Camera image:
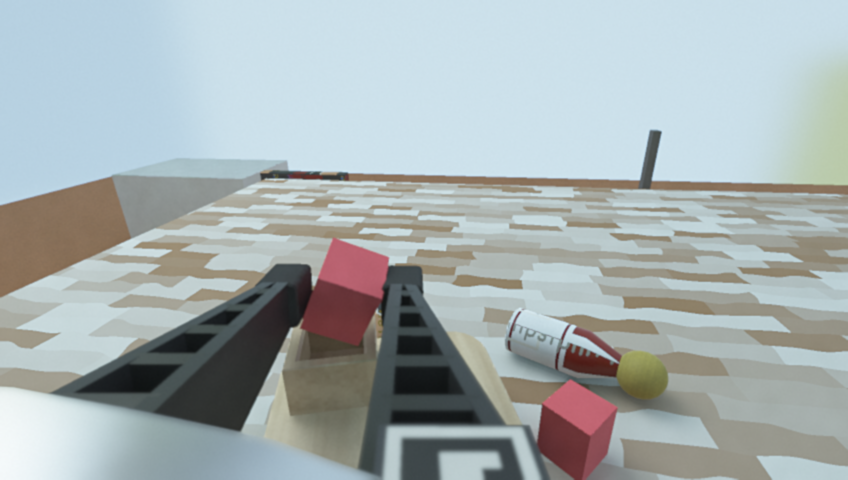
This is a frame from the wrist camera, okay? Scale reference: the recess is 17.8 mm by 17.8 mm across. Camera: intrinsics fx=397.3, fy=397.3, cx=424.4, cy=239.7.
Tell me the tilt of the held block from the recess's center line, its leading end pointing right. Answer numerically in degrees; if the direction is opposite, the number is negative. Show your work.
Leading end at [335, 314]
20 mm back along its center line: [355, 268]
If it were straight, that would be at [328, 253]
The difference has a component of 24.0 px right
At about 3.75 px/mm, that's 24.0 / 3.75 = 6.4 mm
Its upper end leans asin(6.4 / 20) = 19° that way, so its leading end points left
=> -19

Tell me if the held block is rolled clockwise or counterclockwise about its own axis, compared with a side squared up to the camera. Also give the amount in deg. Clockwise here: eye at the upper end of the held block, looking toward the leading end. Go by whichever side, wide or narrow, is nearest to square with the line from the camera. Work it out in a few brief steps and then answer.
Across its leading end, its midline runs from [307, 306] to [362, 323]
Square to the camera, that would run from [308, 304] to [362, 325]
So it's rolled about 5° counterclockwise
=> Counterclockwise, 5 deg

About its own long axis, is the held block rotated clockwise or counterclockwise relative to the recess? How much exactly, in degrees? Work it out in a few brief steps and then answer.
Across its leading end, its midline runs from [307, 306] to [362, 323]
Matched to the recess, that would run from [306, 309] to [363, 320]
So it's rolled about 8° clockwise
=> Clockwise, 8 deg

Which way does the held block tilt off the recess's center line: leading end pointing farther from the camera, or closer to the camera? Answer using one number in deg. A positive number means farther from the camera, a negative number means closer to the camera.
22

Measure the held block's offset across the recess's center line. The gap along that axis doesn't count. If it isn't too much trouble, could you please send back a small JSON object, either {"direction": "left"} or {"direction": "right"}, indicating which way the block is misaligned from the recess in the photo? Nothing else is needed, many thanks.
{"direction": "right"}

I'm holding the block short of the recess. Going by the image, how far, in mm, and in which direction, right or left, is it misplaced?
1.4 mm, right

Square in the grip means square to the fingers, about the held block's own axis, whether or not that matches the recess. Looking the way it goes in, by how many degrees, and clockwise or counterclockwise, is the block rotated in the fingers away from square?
It's rotated 4° clockwise away from square.

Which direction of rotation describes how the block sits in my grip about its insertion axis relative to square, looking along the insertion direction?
Clockwise

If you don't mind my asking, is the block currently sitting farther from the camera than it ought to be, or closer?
farther

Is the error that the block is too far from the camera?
Yes

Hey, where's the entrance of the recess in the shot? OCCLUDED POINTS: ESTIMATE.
[333, 336]

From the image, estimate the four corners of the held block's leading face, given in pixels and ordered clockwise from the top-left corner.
[315, 286], [367, 302], [357, 346], [299, 328]

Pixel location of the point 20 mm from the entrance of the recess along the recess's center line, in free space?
[326, 277]

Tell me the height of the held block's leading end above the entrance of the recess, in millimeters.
6.7 mm

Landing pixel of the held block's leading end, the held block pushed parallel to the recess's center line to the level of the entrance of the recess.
[337, 333]
